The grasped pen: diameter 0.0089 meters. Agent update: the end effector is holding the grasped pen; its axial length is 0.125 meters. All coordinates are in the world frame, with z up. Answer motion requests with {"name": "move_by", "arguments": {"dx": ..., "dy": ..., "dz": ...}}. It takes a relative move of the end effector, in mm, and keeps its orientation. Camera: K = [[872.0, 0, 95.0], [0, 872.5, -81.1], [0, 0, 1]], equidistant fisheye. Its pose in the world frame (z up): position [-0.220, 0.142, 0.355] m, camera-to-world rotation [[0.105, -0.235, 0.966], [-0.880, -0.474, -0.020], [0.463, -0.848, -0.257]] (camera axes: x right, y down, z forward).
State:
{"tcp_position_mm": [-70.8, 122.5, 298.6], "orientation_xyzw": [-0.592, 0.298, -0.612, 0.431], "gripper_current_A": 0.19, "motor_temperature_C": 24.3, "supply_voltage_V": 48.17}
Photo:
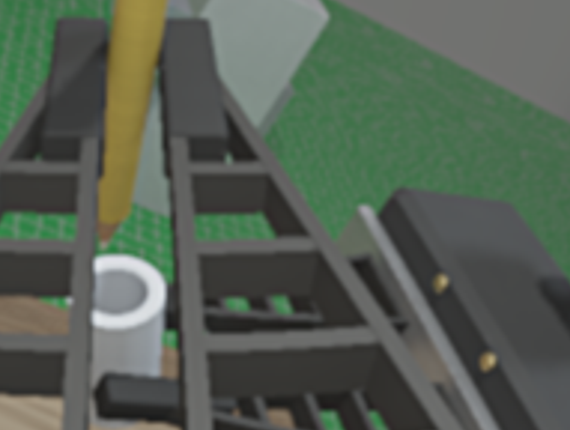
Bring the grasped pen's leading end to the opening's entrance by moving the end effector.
{"name": "move_by", "arguments": {"dx": 7.3, "dy": -10.3, "dz": -14.8}}

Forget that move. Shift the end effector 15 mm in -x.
{"name": "move_by", "arguments": {"dx": -15.0, "dy": 0.0, "dz": 0.0}}
